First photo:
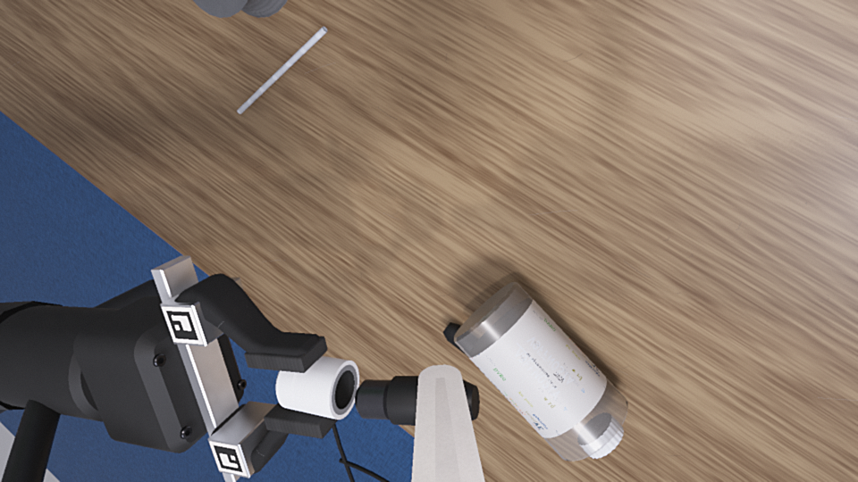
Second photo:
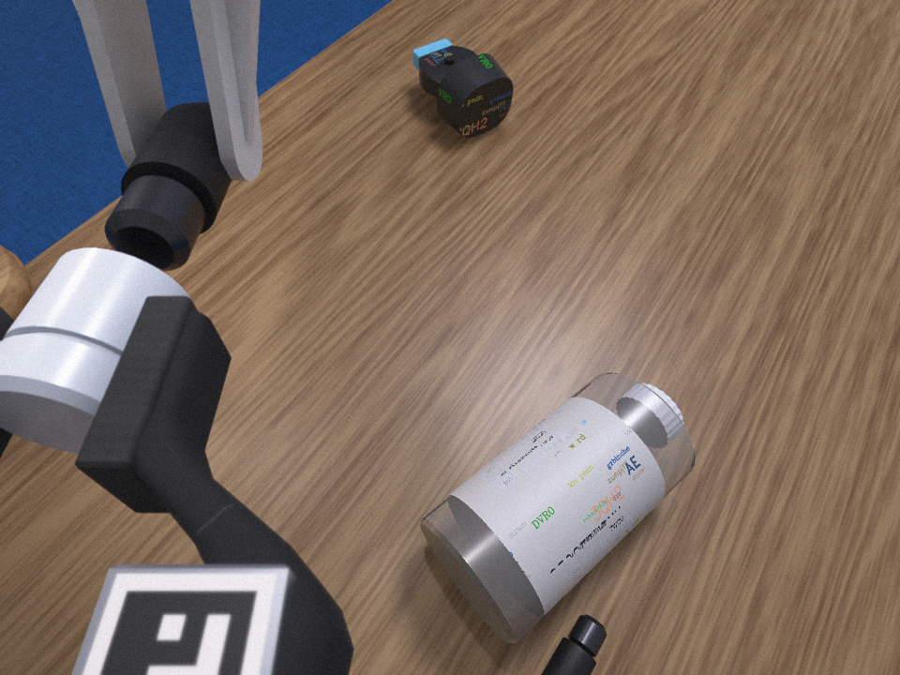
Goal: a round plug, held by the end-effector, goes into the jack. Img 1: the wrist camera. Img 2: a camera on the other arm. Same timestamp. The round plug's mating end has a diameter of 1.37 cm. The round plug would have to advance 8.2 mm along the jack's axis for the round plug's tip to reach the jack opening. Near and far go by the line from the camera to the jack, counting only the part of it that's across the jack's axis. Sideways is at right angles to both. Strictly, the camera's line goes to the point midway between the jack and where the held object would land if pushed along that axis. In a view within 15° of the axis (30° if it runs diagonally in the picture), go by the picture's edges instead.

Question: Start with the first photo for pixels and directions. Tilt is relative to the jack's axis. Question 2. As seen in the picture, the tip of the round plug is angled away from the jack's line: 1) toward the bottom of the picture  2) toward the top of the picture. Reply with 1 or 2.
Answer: 1
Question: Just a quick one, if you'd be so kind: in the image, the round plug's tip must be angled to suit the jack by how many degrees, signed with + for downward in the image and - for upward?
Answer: -8°
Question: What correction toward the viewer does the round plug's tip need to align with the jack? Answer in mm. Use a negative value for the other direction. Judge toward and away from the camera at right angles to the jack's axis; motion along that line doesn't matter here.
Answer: -1.8
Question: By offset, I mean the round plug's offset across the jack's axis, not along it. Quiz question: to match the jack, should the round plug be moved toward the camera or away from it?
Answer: Away from it
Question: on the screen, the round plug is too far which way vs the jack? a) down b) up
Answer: a
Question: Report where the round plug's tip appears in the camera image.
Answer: (360, 398)
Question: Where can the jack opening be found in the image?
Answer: (345, 389)
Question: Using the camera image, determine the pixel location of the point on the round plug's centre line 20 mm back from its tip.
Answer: (411, 400)
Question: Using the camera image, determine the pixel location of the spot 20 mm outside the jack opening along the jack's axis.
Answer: (393, 399)
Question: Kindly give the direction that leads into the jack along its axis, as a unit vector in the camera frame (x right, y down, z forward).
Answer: [-0.93, -0.06, 0.37]
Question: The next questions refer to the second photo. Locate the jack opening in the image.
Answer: (128, 295)
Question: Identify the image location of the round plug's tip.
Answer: (144, 249)
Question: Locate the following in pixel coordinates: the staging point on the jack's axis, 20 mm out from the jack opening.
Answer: (175, 215)
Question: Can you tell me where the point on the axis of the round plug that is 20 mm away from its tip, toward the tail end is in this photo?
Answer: (179, 183)
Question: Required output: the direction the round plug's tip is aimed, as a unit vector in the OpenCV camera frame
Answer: [0.03, 0.75, -0.67]
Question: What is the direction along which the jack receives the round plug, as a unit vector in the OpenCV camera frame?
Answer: [-0.09, 0.80, -0.60]
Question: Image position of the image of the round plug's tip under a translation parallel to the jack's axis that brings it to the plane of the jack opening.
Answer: (123, 284)
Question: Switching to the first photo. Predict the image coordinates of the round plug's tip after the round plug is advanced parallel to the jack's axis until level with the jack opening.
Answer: (341, 394)
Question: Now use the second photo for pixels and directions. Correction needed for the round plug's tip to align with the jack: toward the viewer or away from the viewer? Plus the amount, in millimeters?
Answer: 2.3 mm away
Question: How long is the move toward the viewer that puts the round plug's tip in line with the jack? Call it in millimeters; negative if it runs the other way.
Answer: -2.3
